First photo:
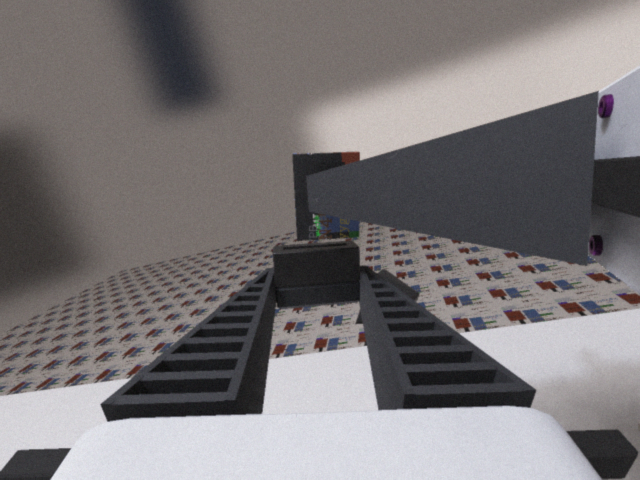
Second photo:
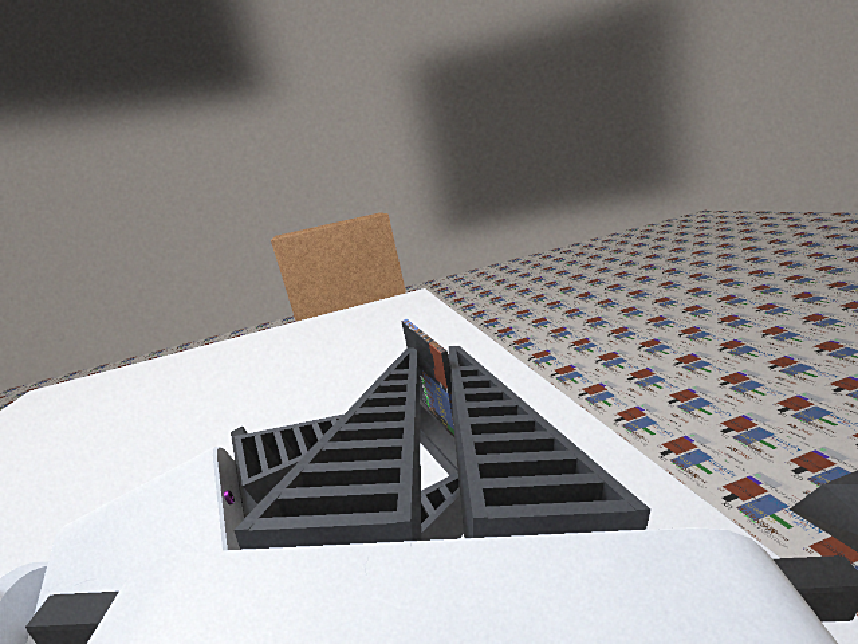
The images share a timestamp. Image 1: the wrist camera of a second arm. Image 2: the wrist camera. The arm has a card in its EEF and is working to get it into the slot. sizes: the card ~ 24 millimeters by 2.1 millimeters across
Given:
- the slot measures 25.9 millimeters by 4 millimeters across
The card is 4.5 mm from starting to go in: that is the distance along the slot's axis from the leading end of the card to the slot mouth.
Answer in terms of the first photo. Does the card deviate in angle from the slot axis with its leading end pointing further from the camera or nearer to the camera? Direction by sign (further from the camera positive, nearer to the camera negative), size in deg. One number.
5

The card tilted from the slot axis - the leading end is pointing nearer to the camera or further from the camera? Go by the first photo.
further

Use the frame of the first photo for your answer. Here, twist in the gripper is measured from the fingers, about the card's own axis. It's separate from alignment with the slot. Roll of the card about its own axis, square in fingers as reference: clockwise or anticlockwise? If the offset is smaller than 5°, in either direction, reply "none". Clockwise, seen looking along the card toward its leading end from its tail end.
anticlockwise

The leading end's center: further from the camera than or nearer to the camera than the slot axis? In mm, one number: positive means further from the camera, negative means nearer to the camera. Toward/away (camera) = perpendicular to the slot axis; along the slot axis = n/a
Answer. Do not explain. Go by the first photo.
-6.3

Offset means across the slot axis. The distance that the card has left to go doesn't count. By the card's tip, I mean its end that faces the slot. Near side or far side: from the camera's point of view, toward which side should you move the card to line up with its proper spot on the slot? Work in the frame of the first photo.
Far side

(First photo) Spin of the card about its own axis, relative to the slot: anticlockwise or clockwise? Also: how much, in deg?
clockwise, 1°
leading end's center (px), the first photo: [328, 238]
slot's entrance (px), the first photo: [315, 246]
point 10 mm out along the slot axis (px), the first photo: [314, 222]
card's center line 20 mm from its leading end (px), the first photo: [326, 186]
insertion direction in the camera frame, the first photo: [0.04, 0.97, 0.23]
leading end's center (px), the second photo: [437, 414]
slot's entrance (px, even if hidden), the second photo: [448, 409]
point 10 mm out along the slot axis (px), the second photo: [446, 386]
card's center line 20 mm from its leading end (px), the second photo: [428, 366]
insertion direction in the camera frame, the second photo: [0.09, 0.87, 0.48]
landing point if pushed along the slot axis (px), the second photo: [438, 424]
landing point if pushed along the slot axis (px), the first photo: [328, 249]
